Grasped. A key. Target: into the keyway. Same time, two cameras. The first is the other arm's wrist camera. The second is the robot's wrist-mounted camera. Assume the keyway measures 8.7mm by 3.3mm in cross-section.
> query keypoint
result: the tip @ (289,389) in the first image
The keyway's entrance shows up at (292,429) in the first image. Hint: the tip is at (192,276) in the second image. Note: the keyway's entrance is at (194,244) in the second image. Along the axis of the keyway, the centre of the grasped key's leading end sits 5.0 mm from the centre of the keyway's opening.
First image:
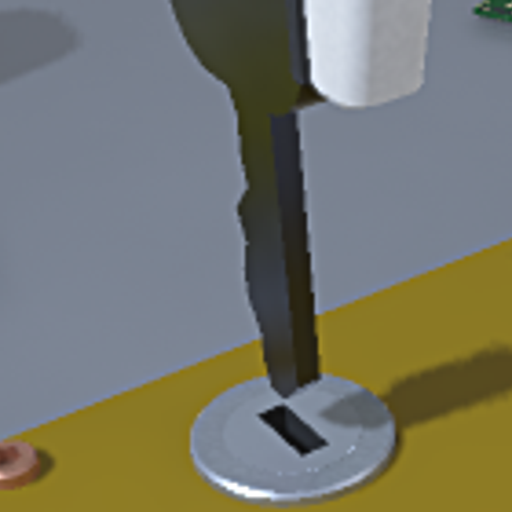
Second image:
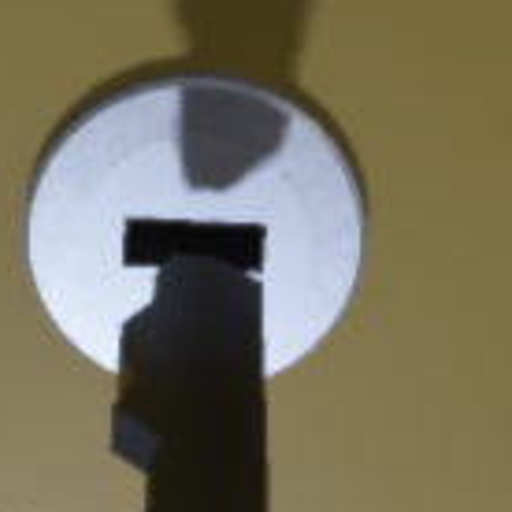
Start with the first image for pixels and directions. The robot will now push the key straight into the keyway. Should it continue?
Yes. It's lined up and straight, so slide it straight in.
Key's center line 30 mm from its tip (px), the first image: (258,103)
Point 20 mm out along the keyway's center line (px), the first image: (274,258)
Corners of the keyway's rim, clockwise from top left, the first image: (256,415), (283,403), (329,444), (302,456)
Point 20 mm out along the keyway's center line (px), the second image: (189,400)
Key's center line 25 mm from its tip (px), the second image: (185,492)
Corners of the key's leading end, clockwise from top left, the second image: (173,254), (214,256), (211,298), (170,296)
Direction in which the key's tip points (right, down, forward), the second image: [0.02, -0.54, 0.84]
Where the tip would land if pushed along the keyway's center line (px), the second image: (193,241)
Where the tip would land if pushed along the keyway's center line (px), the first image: (294,428)
